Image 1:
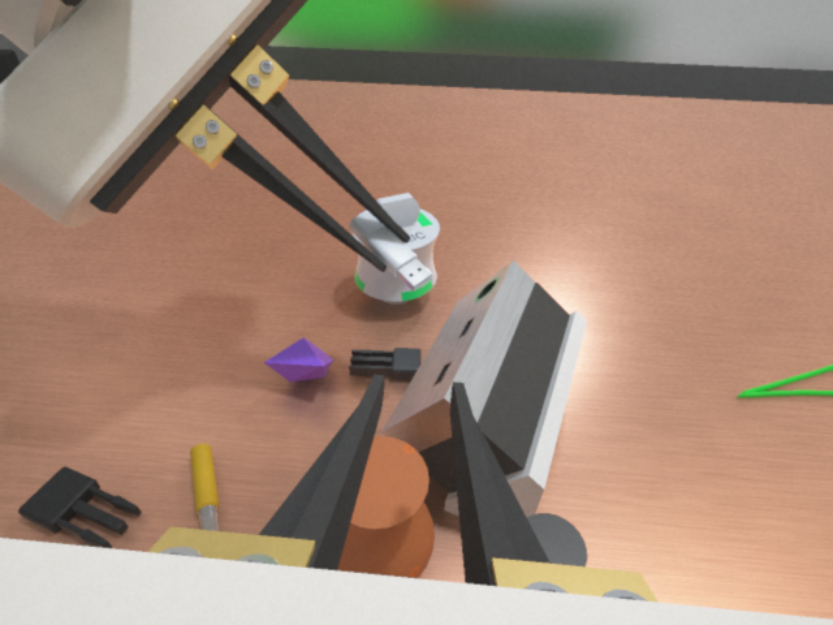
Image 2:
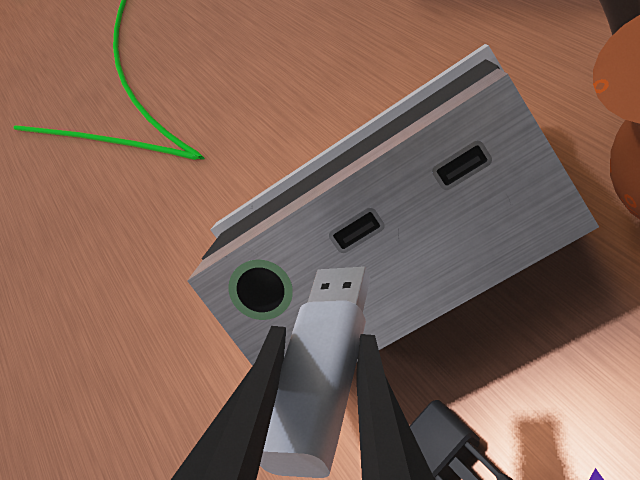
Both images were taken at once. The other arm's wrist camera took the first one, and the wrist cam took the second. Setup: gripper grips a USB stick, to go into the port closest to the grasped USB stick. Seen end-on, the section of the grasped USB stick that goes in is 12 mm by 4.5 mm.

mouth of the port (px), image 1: (466, 327)
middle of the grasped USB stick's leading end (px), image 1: (422, 282)
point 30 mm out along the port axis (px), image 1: (422, 285)
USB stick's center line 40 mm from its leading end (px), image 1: (370, 230)
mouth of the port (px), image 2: (356, 230)
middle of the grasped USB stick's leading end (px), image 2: (344, 273)
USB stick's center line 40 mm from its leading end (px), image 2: (302, 426)
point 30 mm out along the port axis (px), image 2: (350, 269)
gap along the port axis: 30.6 mm
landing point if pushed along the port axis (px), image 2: (351, 233)
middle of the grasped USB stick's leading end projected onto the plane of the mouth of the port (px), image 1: (468, 325)
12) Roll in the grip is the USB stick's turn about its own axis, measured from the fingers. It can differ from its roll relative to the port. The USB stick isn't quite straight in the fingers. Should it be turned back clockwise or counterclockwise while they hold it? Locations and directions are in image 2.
It should be turned back clockwise, 22 degrees.
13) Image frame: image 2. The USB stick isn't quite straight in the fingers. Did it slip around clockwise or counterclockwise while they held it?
It slipped around counterclockwise, 22 degrees.
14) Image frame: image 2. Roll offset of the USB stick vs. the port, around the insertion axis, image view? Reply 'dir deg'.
cw 20
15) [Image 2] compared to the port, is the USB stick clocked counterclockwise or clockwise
clockwise
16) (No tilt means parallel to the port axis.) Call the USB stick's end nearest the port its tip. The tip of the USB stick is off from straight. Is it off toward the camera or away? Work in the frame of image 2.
toward
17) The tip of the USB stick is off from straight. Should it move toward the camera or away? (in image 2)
away
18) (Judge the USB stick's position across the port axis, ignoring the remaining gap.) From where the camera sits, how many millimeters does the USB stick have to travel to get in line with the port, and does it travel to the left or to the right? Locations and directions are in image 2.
1.2 mm, to the right
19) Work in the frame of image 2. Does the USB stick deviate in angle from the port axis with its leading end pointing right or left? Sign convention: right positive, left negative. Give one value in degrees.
4
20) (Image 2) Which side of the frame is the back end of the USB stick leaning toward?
Left
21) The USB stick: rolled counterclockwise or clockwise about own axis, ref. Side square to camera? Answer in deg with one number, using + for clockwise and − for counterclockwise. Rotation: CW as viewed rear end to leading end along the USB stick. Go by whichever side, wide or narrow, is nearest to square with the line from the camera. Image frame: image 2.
-28
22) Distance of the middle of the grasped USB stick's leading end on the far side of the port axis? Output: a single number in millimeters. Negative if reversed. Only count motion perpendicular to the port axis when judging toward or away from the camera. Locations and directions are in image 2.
1.0
